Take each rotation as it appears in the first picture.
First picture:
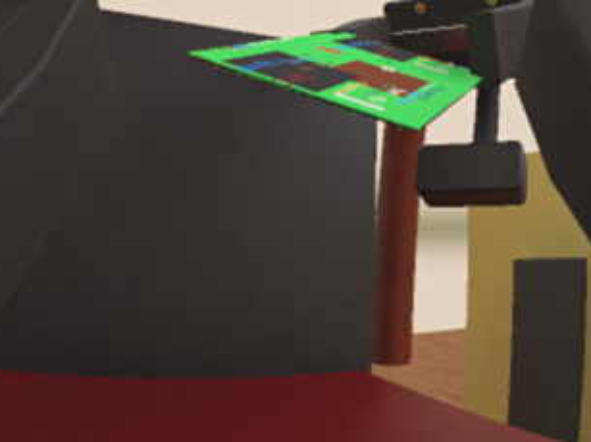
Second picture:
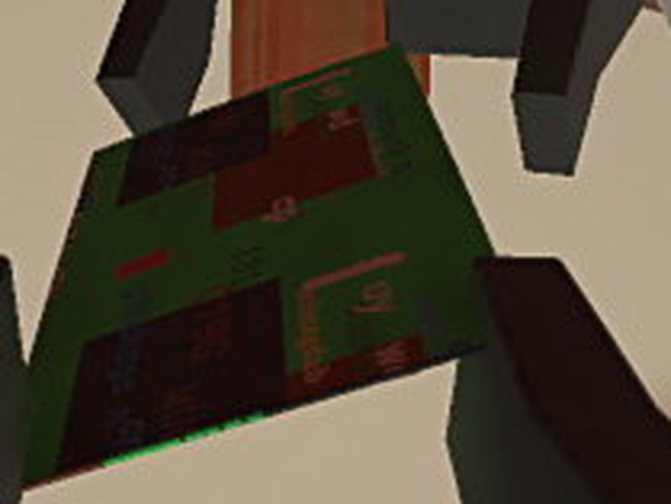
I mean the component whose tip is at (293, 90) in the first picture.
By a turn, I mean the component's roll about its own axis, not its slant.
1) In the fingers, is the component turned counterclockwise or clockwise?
Clockwise
